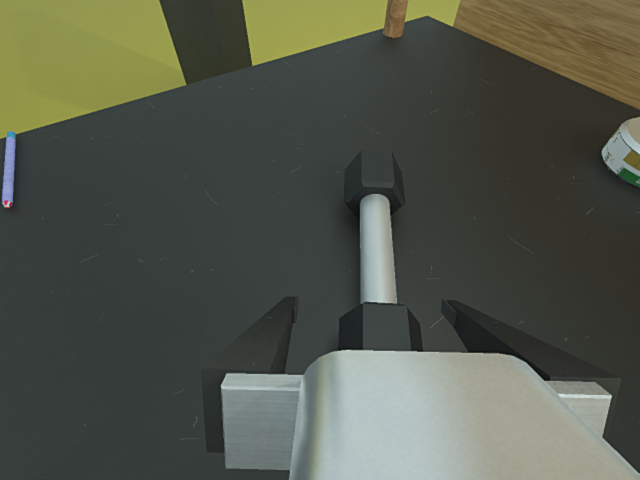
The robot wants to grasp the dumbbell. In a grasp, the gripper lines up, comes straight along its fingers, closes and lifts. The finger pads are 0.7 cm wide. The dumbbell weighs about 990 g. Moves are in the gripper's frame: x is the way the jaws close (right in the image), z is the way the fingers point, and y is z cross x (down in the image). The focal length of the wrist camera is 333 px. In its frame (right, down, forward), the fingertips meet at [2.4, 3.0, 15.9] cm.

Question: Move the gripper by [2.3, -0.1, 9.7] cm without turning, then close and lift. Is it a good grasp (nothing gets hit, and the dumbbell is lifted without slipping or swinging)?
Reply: Yes
